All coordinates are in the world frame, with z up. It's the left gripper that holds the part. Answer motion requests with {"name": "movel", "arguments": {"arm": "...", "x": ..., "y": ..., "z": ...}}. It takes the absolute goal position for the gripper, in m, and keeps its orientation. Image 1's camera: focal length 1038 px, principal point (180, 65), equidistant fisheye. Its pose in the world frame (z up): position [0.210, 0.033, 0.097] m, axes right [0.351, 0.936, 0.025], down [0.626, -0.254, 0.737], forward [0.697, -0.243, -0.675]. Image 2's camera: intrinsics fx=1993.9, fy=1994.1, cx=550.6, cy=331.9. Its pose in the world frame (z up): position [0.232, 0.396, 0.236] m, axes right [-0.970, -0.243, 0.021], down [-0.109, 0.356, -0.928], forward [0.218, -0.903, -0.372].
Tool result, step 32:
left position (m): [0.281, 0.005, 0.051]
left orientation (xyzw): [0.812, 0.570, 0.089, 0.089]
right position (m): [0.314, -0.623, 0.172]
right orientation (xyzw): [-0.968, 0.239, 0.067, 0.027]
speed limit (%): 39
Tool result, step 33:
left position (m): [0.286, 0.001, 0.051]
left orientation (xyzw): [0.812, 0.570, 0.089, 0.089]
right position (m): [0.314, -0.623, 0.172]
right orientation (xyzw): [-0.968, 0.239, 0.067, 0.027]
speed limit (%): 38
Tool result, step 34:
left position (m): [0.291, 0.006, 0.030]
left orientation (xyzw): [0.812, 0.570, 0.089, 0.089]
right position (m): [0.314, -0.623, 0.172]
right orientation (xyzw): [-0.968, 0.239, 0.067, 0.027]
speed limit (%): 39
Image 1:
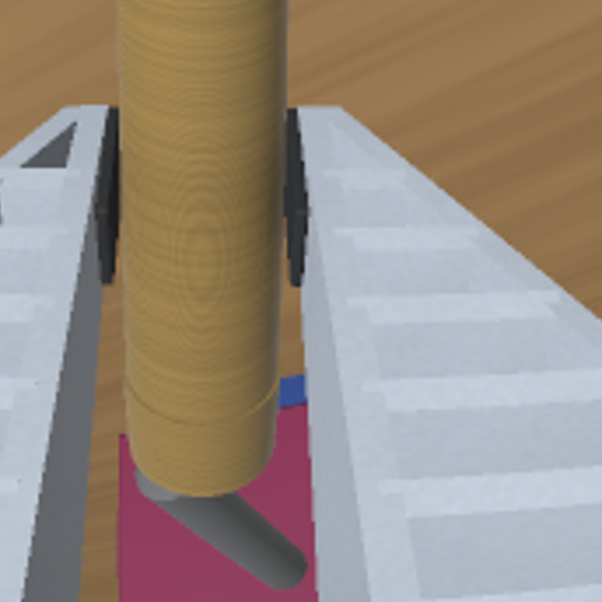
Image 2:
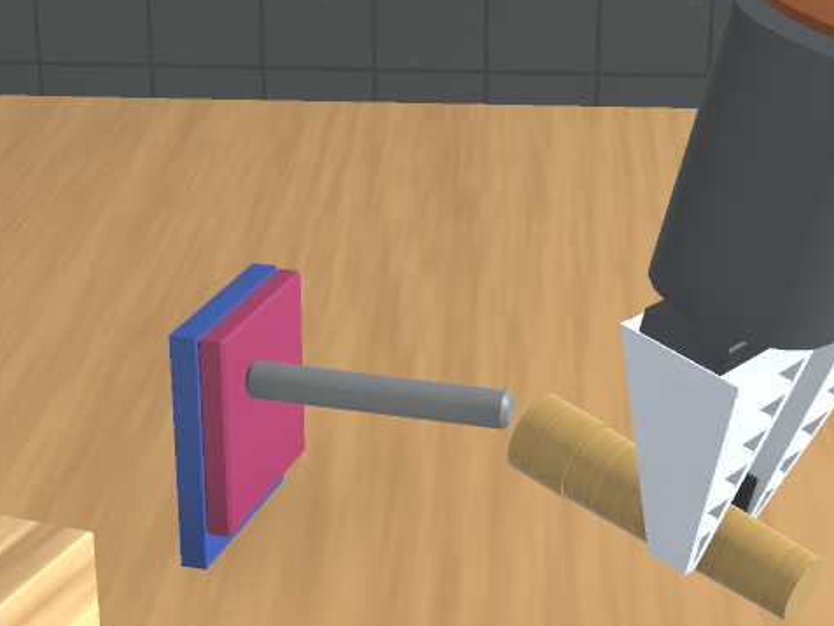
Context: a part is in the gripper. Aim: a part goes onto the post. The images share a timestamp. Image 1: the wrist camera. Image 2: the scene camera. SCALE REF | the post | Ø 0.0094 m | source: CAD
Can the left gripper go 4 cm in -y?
{"name": "movel", "arguments": {"arm": "left", "x": 0.291, "y": -0.034, "z": 0.030}}

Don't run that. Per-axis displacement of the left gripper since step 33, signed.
[0.005, 0.005, -0.021]

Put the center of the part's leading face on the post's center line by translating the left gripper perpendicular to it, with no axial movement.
{"name": "movel", "arguments": {"arm": "left", "x": 0.291, "y": -0.003, "z": 0.030}}
